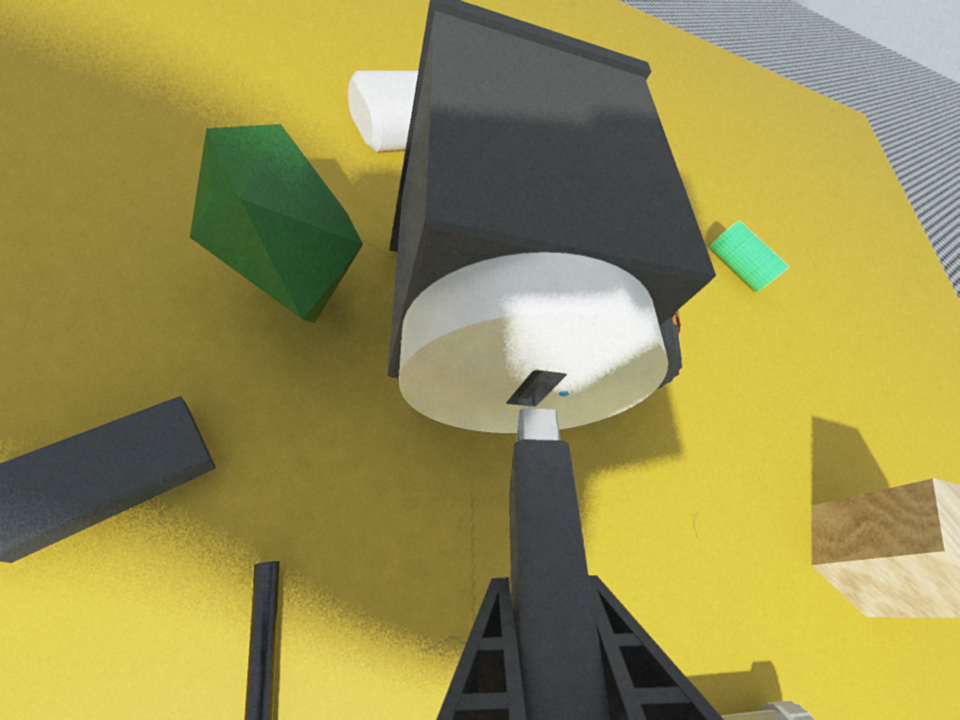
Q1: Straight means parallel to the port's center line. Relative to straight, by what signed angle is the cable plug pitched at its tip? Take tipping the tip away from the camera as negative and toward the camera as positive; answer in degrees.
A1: -20°
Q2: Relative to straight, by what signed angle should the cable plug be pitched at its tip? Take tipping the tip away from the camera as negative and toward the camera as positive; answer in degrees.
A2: +20°
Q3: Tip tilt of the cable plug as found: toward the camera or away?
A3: As found, the tip is tilted 20° away from the camera.
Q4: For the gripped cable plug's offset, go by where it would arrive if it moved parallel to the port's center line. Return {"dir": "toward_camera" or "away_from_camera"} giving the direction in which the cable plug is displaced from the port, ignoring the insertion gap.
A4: {"dir": "away_from_camera"}
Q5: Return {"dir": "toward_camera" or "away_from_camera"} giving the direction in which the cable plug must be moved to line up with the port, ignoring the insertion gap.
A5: {"dir": "toward_camera"}
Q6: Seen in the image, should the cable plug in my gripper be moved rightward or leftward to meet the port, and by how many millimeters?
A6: Rightward, 1 mm
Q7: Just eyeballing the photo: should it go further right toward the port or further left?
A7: It should go further right.
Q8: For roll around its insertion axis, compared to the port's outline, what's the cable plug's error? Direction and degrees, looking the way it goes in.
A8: Counterclockwise 16°
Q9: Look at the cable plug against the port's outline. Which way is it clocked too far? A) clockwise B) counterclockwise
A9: B
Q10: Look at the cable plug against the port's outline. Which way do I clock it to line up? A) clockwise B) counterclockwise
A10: A
